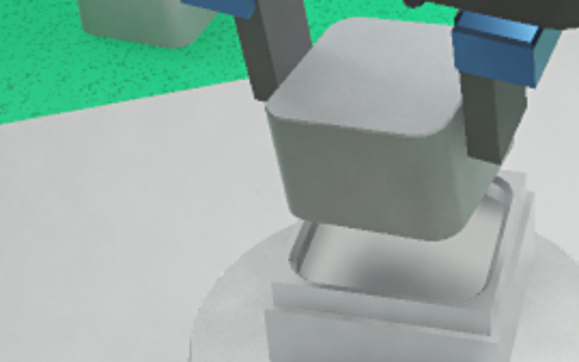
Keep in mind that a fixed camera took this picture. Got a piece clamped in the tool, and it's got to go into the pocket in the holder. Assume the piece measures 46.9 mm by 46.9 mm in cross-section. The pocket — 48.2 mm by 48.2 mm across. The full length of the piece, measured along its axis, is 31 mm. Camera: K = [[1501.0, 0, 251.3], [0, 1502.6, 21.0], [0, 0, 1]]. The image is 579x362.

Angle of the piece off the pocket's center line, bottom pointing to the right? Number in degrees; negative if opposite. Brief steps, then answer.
Bottom at [402, 174]
30 mm back along its center line: [383, 73]
If it were straight, that would be at [396, 74]
The difference has a component of 13.4 px to the left
At about 4.18 px/mm, that's 13.4 / 4.18 = 3.2 mm
Its rear end leans asin(3.2 / 30) = 6° that way, so its bottom points to the right
Answer: +6
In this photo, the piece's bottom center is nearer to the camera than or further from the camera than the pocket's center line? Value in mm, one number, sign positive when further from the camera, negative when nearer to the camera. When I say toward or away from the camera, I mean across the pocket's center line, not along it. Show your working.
Bottom at [402, 174], pocket at [402, 224]
Gap along the axis ≈ 18.0 mm
Pushed straight in, it lands at [405, 230]
Its miss has a component of 5.2 px nearer to the camera
Scale that way ≈ 2.51 px/mm
Offset = 5.2 / 2.51 = 2.1 mm
Answer: -2.1
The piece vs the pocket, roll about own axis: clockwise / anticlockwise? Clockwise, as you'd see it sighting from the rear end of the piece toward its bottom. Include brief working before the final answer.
Across its bottom, its midline runs from [321, 162] to [488, 186]
Matched to the pocket, that would run from [315, 172] to [492, 176]
So it's rolled about 11° clockwise
Answer: clockwise
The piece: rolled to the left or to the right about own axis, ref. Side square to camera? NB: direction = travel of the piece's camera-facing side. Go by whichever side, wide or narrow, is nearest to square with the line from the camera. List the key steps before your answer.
Across its bottom, its midline runs from [321, 162] to [488, 186]
Square to the camera, that would run from [312, 190] to [493, 158]
So it's rolled about 30° to the left
Answer: left
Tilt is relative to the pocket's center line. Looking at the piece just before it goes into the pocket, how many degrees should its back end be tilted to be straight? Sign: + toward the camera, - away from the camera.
+2°
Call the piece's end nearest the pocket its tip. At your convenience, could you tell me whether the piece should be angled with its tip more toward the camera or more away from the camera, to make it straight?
Away
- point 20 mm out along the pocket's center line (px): [399, 162]
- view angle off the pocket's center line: 50°
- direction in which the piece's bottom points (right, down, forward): [0.20, 0.85, 0.48]
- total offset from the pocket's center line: 2.1 mm
